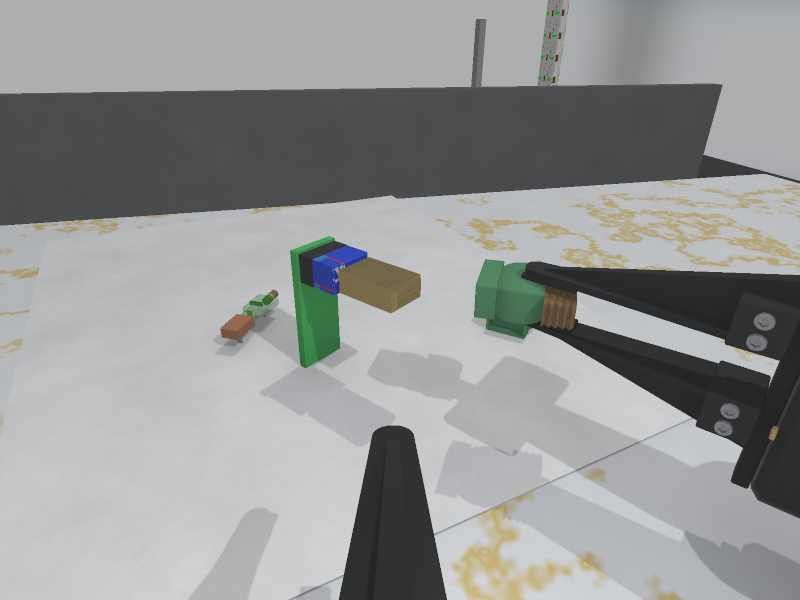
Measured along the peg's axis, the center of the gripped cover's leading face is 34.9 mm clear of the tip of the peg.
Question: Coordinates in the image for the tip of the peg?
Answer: (409, 294)

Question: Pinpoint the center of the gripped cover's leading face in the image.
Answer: (479, 287)

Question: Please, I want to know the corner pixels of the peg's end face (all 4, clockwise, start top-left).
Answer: (397, 293), (421, 280), (420, 296), (396, 309)

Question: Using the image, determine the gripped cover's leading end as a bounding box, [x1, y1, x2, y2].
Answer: [473, 258, 485, 318]

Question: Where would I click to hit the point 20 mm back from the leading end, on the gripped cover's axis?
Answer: (524, 292)

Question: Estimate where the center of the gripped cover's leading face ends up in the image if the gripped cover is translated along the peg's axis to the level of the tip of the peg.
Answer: (418, 267)

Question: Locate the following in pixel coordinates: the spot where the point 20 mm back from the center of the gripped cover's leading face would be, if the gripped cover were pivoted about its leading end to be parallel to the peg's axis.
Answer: (519, 300)

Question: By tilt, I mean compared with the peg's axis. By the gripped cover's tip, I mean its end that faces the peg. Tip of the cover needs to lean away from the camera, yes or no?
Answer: Yes

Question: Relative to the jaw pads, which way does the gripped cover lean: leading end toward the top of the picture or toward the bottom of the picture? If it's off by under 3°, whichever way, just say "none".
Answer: none

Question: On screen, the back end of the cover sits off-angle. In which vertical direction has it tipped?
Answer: Up

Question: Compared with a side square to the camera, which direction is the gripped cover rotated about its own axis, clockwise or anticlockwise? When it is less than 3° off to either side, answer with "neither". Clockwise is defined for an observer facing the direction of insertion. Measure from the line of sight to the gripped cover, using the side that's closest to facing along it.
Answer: anticlockwise
